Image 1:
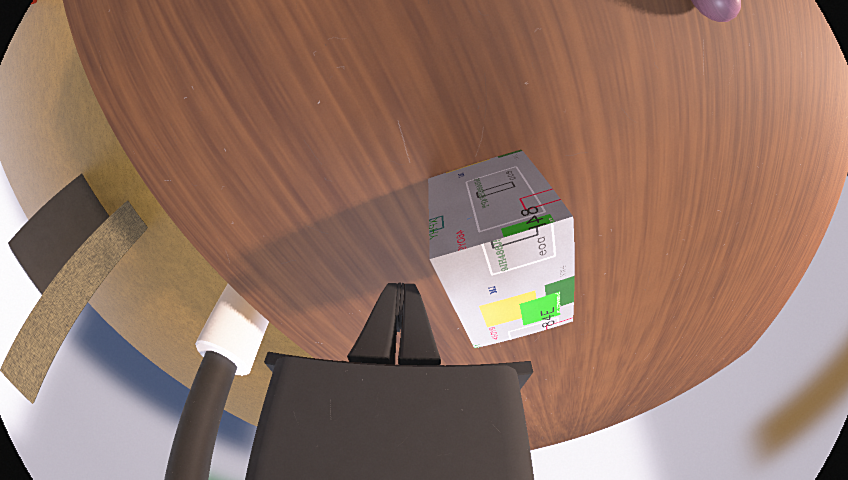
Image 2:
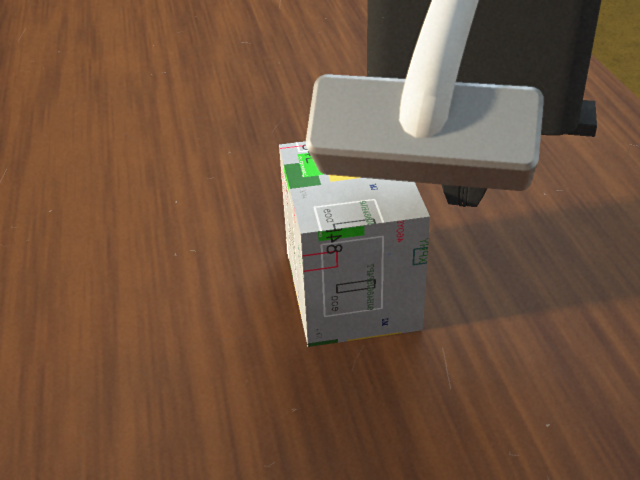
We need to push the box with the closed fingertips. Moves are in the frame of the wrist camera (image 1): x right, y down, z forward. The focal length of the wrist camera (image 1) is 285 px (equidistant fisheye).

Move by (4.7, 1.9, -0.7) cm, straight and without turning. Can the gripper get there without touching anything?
No.

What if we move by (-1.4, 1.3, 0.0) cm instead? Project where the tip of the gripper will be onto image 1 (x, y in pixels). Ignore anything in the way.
(376, 315)

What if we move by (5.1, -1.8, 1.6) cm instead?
(493, 254)
